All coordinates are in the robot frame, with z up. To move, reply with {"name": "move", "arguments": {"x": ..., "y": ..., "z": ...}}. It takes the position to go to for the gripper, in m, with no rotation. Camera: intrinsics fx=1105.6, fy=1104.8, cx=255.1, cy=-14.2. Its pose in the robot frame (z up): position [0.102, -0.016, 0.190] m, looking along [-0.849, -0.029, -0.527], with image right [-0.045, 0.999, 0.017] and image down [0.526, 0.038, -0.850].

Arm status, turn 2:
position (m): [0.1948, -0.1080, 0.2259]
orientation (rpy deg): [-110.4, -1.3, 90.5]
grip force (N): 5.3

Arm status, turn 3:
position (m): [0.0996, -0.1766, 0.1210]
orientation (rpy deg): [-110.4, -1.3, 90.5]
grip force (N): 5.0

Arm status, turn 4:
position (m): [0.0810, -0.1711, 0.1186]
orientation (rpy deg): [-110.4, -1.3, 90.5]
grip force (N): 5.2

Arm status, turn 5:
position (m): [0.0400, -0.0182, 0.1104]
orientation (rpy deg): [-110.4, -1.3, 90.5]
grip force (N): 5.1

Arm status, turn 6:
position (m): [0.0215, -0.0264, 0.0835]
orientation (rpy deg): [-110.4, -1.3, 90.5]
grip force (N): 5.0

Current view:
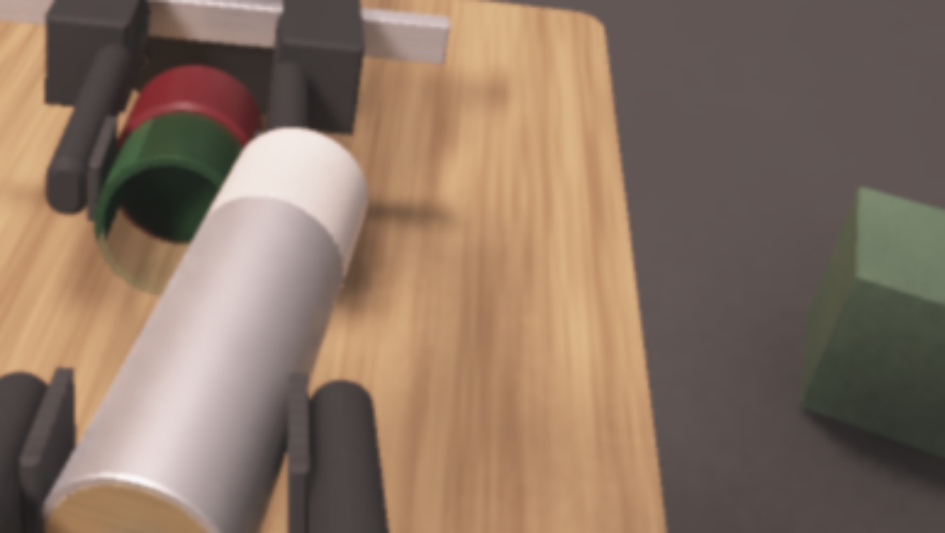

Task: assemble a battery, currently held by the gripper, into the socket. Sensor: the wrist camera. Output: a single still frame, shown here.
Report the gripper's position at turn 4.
[0.0810, -0.1711, 0.1186]

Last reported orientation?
[-110.4, -1.3, 90.5]

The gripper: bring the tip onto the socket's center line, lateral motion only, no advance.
{"name": "move", "arguments": {"x": 0.0253, "y": -0.0475, "z": 0.0733}}
